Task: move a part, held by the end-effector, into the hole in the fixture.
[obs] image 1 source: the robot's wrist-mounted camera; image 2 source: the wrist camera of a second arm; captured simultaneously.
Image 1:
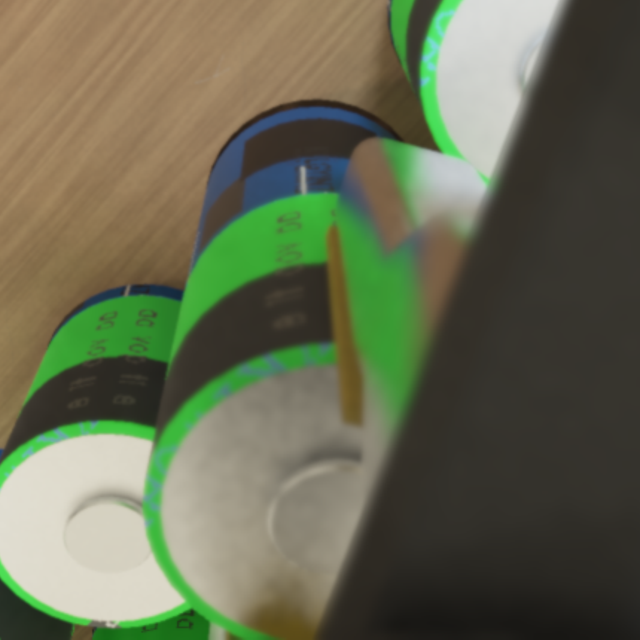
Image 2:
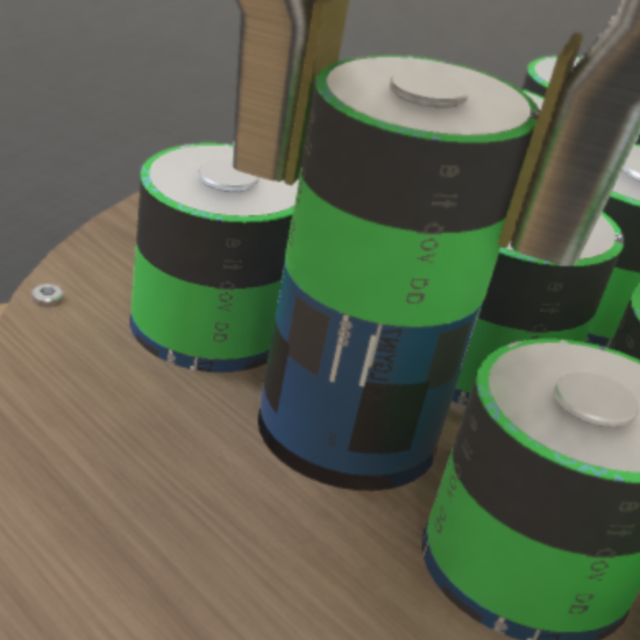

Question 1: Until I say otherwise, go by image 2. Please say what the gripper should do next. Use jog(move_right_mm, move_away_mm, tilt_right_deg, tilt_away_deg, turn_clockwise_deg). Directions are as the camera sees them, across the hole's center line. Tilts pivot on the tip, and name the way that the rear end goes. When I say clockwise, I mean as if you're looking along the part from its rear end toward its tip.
jog(0.1, 0.1, 0, 0, 0)
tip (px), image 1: (315, 210)
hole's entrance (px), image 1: (314, 202)
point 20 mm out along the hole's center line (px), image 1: (319, 266)
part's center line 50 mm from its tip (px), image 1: (329, 428)
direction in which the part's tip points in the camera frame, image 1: [-0.04, -0.31, 0.95]
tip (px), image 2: (349, 416)
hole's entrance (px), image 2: (346, 430)
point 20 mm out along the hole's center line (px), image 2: (368, 340)
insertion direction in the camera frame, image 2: [-0.08, 0.79, 0.61]
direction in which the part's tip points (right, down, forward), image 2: [-0.08, 0.79, 0.61]
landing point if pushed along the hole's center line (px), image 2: (345, 430)
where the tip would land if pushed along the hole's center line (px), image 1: (314, 201)
